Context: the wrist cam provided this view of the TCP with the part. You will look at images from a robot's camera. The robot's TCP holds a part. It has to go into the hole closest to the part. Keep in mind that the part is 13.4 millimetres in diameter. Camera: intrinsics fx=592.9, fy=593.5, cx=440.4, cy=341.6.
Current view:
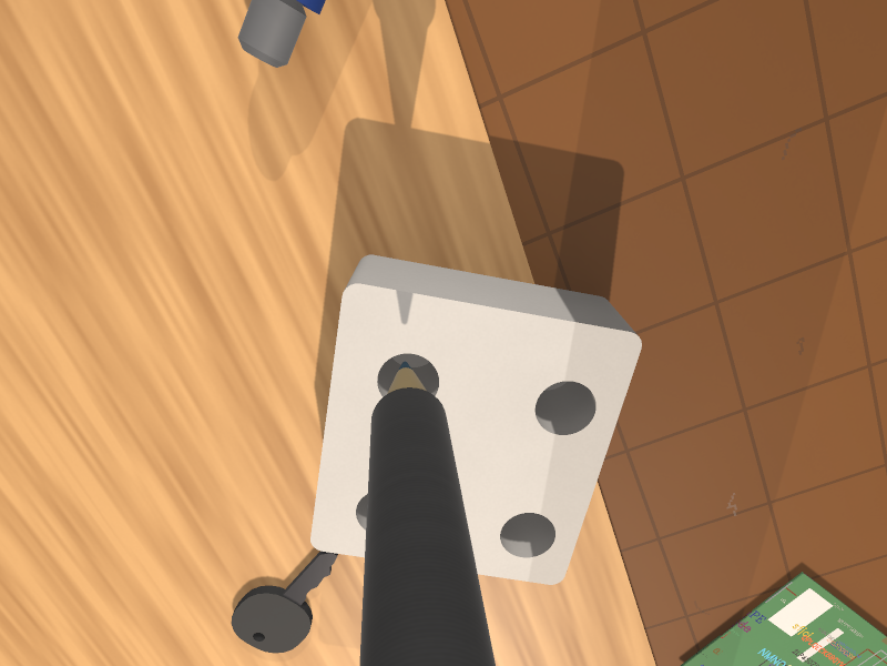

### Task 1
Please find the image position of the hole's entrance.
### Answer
(408,382)
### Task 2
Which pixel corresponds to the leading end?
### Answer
(404,364)
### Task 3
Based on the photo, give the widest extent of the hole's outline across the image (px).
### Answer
62 px
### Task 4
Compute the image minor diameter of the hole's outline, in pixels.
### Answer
56 px
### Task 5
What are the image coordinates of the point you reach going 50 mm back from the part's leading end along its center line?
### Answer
(415,505)
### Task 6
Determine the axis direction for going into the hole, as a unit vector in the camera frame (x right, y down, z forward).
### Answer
[0.00, -0.37, 0.93]
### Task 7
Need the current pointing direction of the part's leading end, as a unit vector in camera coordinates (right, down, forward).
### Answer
[-0.09, -0.36, 0.93]
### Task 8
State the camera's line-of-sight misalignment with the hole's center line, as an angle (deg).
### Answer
26 deg
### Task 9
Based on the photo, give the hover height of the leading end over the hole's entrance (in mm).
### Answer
6 mm
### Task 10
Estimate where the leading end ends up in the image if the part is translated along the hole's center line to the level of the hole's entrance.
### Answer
(406,353)
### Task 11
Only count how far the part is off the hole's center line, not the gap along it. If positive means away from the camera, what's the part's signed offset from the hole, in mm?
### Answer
-7 mm
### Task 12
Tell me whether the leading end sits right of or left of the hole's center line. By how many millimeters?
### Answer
left, 1 mm
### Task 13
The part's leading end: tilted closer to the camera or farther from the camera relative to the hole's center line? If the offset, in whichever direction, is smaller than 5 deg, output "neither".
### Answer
neither
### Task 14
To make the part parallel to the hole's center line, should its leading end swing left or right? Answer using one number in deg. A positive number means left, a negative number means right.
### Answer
-5
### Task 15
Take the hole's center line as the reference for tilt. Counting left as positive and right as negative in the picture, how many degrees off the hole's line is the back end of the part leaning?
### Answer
-5°
